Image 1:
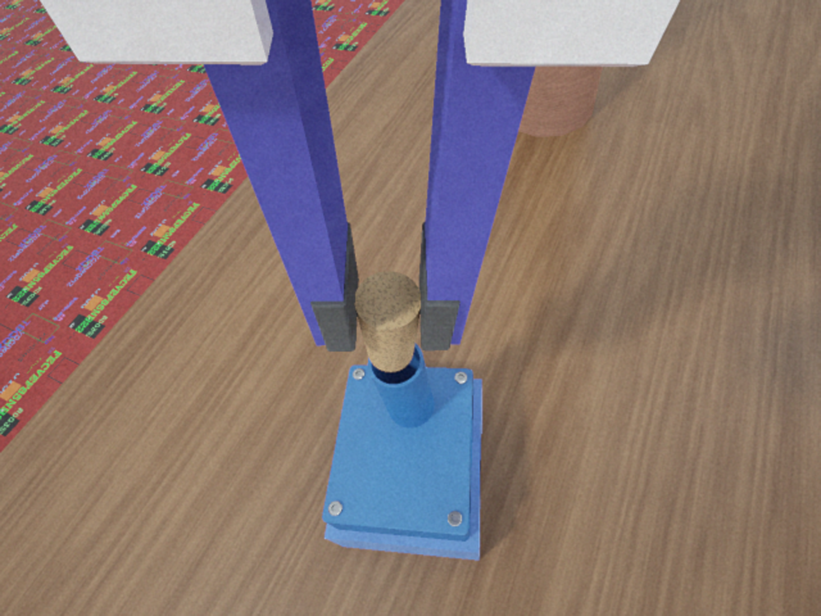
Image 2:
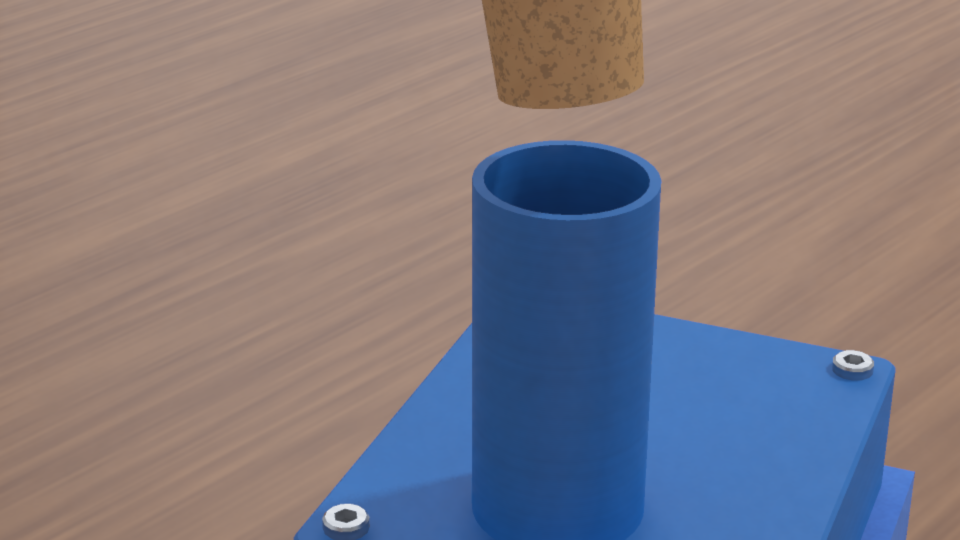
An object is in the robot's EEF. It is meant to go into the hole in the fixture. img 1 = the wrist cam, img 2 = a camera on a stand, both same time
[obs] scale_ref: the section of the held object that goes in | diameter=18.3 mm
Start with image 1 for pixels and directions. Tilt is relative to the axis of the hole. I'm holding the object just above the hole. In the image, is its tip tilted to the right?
No
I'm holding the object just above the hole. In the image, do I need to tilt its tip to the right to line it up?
Yes
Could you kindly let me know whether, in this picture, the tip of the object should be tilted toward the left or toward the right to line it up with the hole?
The tip should be tilted toward the right.
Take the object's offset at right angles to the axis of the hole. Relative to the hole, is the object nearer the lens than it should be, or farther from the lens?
Nearer
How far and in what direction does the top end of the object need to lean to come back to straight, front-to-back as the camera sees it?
8° away from the camera
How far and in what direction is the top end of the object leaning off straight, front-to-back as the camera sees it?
8° toward the camera
